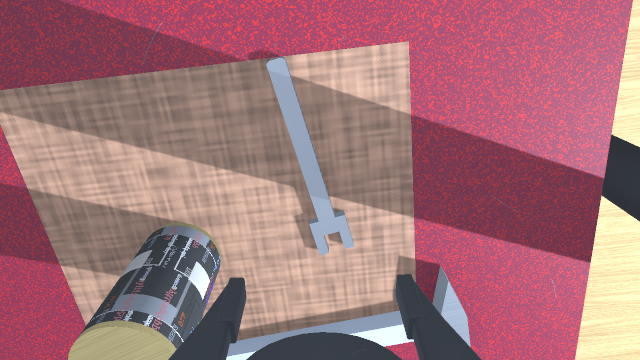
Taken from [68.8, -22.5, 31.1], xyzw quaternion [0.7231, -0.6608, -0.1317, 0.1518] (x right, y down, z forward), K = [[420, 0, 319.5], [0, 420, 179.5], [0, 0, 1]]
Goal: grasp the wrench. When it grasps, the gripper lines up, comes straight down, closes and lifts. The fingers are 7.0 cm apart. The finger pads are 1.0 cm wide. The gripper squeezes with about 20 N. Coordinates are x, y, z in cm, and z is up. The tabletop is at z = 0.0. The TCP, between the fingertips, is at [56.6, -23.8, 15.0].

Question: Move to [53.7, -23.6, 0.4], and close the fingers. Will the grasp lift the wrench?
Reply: Yes

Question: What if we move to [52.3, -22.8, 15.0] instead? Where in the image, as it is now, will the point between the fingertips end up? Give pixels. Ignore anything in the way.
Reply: [291, 354]

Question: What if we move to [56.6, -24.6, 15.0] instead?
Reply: [337, 287]
